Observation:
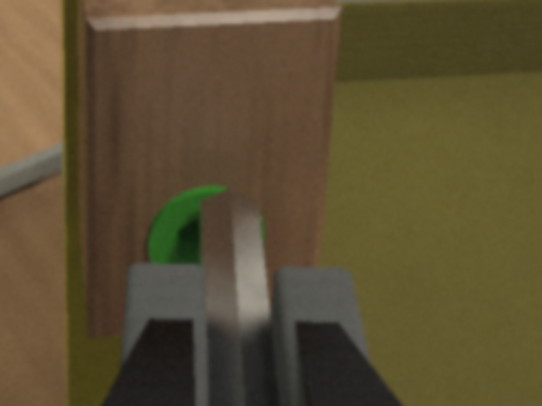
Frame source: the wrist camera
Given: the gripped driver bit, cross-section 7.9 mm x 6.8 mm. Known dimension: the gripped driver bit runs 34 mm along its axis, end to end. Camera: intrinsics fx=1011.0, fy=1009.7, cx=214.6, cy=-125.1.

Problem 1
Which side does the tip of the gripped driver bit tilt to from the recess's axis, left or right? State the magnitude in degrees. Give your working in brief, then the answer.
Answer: Tip at (228, 212)
20 mm back along its center line: (236, 340)
If it were straight, that would be at (264, 338)
The difference has a component of 27.8 px left
At about 9.96 px/mm, that's 27.8 / 9.96 = 2.8 mm
Its back end leans asin(2.8 / 20) = 8° that way, so its tip points right
Final answer: 8° right

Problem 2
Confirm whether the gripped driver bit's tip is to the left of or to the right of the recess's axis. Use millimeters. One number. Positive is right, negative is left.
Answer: 3.4

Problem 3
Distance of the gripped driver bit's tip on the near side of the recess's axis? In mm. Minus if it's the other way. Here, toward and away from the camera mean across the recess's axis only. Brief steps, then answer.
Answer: Tip at (228, 212), recess at (206, 241)
Gap along the axis ≈ 3.0 mm
Pushed straight in, it lands at (223, 197)
Its miss has a component of 38.0 px to the near side
Scale that way ≈ 6.62 px/mm
Offset = 38.0 / 6.62 = 5.7 mm
Final answer: 5.7

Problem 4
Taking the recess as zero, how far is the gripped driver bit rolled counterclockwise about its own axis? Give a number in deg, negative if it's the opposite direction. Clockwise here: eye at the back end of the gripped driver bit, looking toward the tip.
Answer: -1

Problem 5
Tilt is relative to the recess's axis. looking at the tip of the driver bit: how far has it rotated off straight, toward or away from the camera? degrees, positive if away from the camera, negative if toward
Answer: +2°

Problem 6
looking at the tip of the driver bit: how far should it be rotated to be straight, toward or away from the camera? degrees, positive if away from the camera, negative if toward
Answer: -2°
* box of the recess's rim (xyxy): [176, 214, 236, 268]
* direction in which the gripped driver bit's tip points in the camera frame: [-0.03, -0.33, 0.94]
